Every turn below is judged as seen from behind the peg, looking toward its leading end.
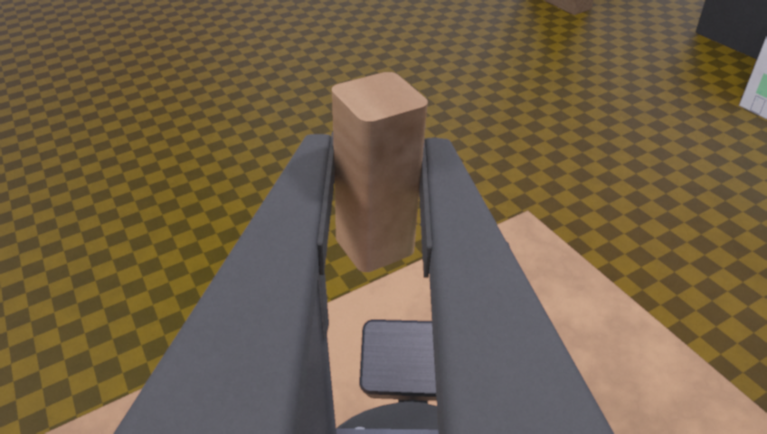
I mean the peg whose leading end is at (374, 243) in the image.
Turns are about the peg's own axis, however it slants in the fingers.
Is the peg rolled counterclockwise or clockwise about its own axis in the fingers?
Counterclockwise
